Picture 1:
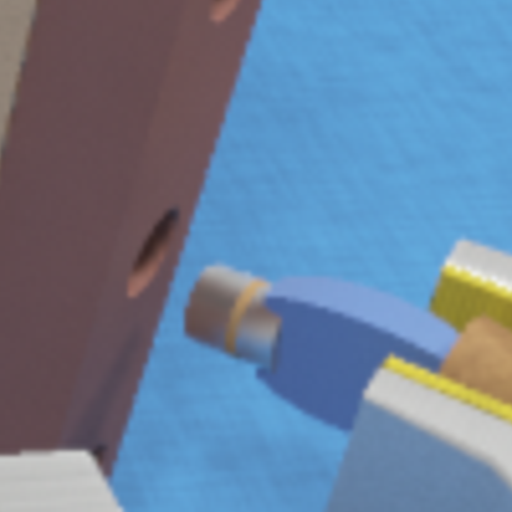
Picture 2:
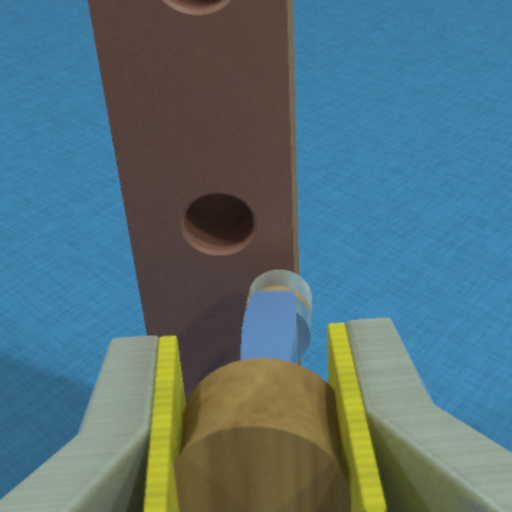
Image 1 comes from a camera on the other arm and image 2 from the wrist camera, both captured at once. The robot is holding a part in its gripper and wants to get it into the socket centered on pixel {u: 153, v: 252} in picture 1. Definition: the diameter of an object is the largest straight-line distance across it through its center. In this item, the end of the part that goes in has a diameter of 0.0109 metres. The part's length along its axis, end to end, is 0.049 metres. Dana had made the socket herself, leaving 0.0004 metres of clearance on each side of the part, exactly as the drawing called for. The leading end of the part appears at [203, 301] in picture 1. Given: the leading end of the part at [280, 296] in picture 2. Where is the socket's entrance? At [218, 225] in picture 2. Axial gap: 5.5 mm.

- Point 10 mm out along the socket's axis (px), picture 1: [223, 288]
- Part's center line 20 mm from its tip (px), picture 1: [341, 354]
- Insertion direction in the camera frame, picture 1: [-0.81, -0.44, 0.38]
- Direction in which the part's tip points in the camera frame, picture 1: [-0.78, -0.31, 0.55]
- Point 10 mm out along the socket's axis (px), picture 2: [216, 261]
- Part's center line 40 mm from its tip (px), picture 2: [262, 452]
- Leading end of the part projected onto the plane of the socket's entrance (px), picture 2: [279, 276]
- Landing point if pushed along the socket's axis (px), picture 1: [167, 282]
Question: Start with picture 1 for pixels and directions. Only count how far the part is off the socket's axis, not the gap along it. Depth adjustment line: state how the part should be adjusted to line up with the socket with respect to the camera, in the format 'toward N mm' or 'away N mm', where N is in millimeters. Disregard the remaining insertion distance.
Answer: toward 14.9 mm
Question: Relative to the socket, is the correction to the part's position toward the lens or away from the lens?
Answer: Toward the lens
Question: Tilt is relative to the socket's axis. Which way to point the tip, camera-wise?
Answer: Toward the camera.
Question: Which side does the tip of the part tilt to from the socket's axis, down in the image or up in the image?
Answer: Down
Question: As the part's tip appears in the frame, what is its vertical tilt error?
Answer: Tip tilted down
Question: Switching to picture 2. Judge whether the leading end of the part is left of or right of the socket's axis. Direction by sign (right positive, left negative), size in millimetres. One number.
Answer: 10.6
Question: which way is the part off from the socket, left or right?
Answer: right
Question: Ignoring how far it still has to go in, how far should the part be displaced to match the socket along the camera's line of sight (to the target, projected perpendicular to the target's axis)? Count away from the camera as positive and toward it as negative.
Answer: -10.9 mm
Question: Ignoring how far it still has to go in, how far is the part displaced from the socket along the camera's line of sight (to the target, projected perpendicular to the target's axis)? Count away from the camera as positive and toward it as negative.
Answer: +10.9 mm
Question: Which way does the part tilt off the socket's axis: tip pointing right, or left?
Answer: Right
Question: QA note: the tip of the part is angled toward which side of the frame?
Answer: Right
